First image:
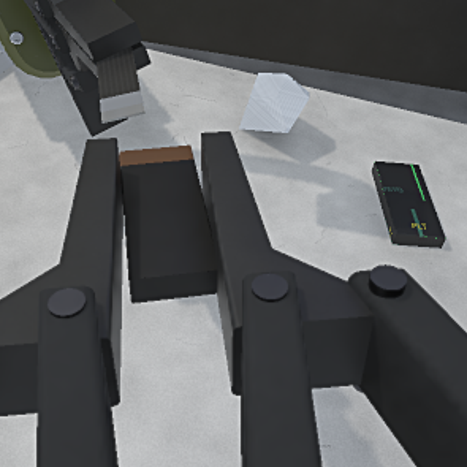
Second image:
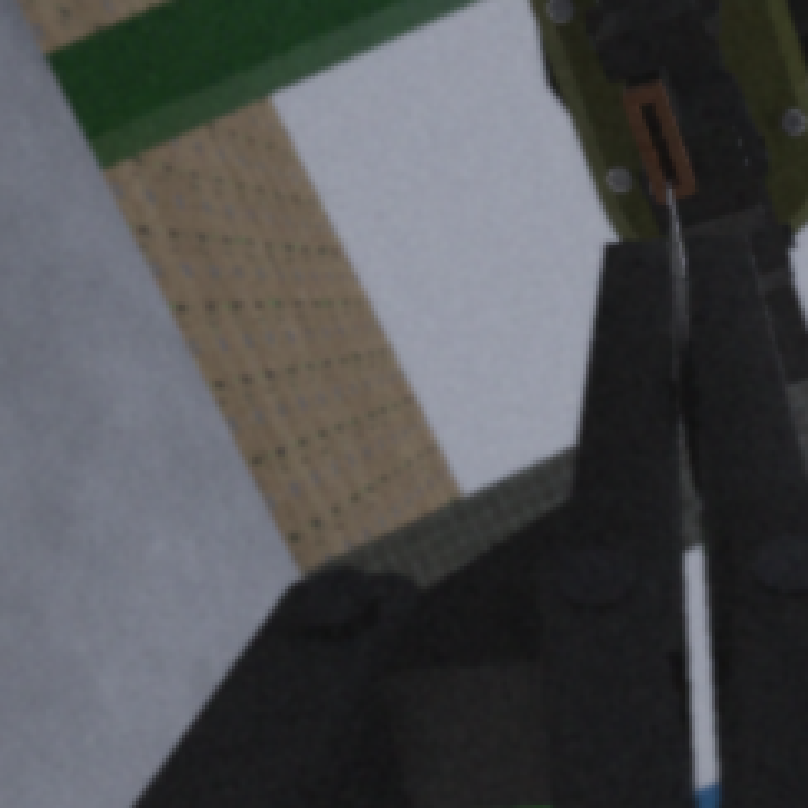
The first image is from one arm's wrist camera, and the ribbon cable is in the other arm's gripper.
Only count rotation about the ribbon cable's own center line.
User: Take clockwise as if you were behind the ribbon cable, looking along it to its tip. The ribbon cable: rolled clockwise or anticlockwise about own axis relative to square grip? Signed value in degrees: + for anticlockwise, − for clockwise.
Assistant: 7
